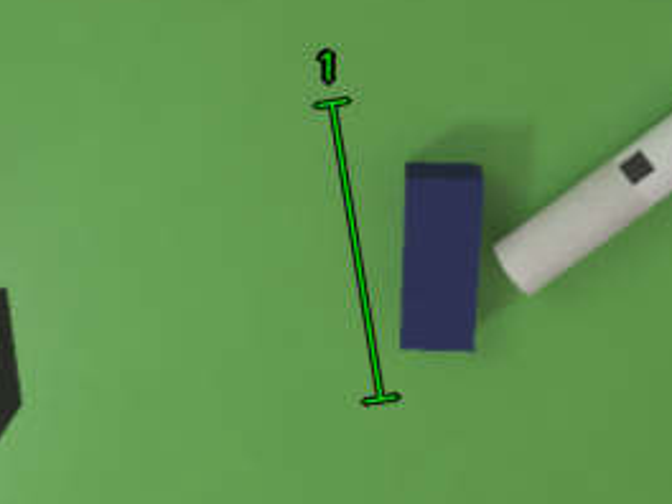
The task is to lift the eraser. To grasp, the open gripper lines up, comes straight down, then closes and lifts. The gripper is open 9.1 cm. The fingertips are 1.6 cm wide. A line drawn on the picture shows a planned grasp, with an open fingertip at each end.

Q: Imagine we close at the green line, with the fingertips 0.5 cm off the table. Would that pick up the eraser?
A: No.
